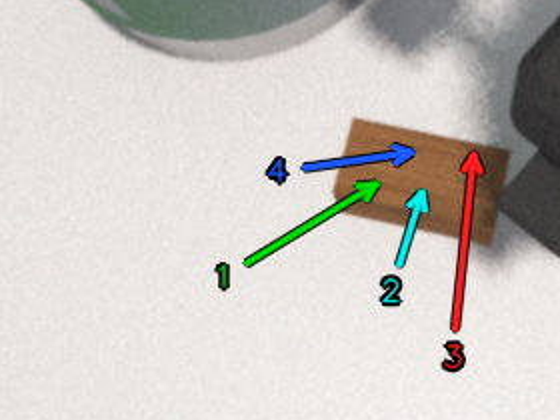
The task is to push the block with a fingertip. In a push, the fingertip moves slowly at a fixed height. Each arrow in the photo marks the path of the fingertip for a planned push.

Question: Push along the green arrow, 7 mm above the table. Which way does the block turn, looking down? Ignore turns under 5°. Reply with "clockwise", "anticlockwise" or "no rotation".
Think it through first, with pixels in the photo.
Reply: The push goes from (247, 263) to (375, 184).
In the photo, it goes mostly right.
The center of mass is at (422, 182). Projected to the push's height, it's at (423, 187).
The push's line passes above the center of mass.
Pushing right, above the center of mass, turns it clockwise.
Answer: clockwise
